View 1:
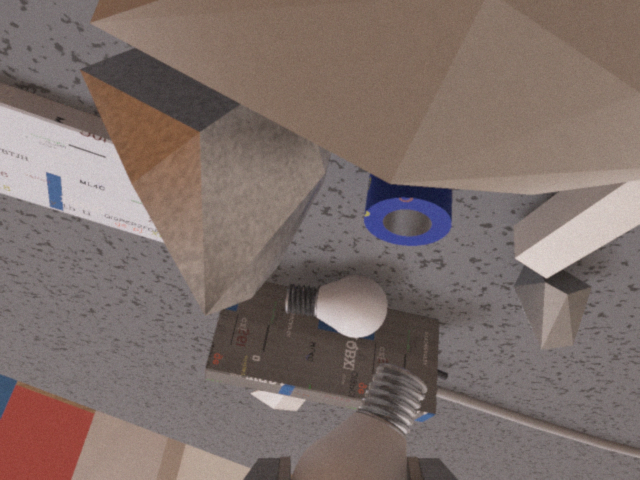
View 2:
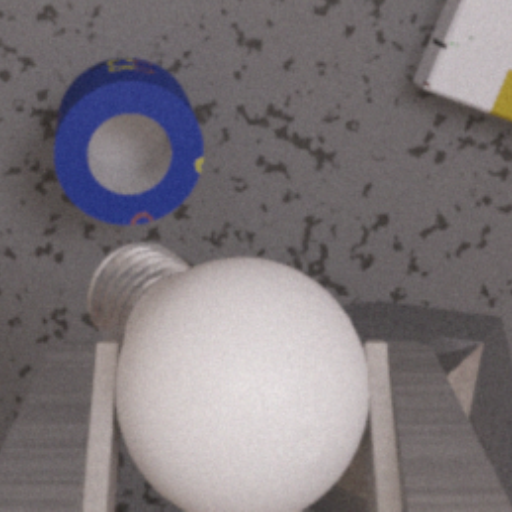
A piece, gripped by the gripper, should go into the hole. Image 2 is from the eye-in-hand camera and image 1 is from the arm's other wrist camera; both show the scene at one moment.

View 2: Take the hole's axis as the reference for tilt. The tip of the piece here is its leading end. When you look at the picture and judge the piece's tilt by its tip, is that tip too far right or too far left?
The tip is too far left.
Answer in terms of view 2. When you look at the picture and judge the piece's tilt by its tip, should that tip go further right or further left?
The tip should go further right.
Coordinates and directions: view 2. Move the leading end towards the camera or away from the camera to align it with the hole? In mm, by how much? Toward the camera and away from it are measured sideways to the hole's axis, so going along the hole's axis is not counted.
Towards, 3.1 mm
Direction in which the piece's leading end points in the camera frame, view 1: [0.47, -0.77, 0.42]
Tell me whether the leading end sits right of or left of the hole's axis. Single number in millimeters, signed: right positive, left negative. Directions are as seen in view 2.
-1.8
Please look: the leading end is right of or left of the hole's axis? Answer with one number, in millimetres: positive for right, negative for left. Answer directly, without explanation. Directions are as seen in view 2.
-1.8
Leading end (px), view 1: [403, 376]
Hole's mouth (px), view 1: [407, 223]
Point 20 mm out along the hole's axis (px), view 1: [401, 292]
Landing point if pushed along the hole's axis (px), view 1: [414, 217]
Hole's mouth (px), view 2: [129, 154]
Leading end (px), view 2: [133, 289]
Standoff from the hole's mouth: 41.8 mm
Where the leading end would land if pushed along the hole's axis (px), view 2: [120, 175]
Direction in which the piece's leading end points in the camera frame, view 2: [-0.47, -0.13, 0.87]
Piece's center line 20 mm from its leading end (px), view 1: [362, 464]
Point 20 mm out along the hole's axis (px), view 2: [136, 198]
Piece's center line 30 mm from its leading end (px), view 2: [262, 404]
